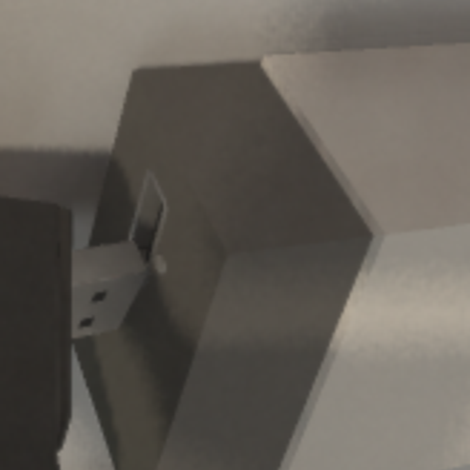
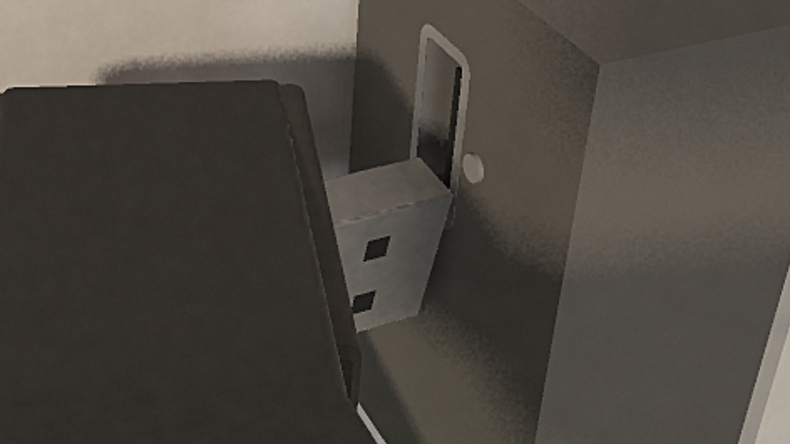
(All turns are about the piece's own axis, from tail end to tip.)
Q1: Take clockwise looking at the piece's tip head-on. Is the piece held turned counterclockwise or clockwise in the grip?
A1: counterclockwise

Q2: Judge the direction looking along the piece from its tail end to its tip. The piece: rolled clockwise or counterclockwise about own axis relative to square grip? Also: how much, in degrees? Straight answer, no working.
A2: clockwise, 7°

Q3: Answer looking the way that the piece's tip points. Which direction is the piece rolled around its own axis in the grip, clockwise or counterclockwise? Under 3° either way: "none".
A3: clockwise

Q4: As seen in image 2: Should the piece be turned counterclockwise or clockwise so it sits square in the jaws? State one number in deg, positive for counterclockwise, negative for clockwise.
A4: 7
